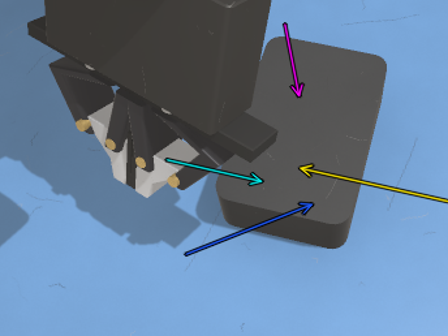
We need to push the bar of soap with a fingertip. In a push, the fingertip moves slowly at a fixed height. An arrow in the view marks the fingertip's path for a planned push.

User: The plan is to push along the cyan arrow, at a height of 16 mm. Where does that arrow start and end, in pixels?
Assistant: From (166, 159) to (261, 181)

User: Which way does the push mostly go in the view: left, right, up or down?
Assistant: right

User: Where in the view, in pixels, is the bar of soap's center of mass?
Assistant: (305, 138)

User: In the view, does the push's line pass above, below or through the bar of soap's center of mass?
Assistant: Below it

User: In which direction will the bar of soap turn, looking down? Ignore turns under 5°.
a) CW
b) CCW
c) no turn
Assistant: b
